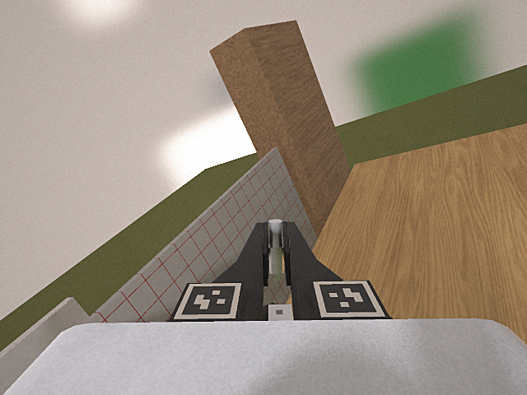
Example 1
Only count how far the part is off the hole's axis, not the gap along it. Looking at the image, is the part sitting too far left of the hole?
Yes
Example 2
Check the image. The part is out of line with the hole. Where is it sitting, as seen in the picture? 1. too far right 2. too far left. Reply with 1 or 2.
2
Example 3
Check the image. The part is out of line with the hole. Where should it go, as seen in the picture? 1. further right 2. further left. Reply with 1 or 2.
1
